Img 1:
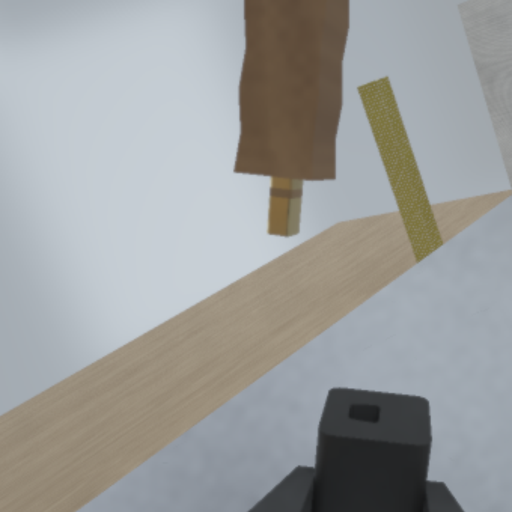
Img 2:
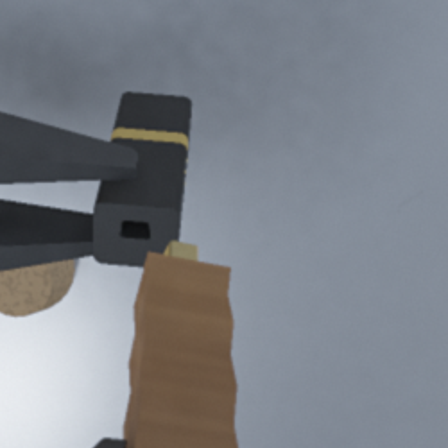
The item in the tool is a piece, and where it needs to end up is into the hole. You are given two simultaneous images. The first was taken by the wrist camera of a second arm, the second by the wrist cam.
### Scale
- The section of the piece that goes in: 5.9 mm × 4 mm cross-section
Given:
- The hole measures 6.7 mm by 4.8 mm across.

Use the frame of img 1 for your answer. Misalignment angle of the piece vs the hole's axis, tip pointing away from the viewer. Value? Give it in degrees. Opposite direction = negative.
-3
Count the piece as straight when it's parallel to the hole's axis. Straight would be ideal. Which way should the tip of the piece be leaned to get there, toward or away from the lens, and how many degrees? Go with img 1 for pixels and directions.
Away from the lens, 3°
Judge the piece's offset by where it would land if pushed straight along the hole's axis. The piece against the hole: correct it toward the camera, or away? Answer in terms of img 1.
toward the camera
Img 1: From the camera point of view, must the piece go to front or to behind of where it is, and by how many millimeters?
To front, 11.9 mm
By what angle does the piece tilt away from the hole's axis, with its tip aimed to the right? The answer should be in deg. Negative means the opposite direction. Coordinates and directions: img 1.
0
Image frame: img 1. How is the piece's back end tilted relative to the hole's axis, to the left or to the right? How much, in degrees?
0°
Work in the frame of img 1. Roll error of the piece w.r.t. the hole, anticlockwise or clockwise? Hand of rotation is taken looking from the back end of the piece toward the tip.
Clockwise
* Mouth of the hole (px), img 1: (364, 412)
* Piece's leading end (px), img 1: (282, 234)
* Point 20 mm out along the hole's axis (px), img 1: (376, 288)
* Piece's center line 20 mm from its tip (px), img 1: (292, 108)
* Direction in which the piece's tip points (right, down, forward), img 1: [-0.10, 0.98, 0.19]
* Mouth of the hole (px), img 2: (135, 229)
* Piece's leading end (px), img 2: (181, 250)
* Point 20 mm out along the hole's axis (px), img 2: (123, 295)
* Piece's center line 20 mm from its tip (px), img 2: (180, 334)
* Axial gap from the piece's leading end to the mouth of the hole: 24.9 mm
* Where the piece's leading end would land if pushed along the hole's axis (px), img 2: (189, 170)
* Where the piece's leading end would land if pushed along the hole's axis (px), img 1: (273, 377)
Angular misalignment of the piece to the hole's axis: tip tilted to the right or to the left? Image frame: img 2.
Left
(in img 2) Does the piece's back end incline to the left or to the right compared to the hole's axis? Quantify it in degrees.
3° right
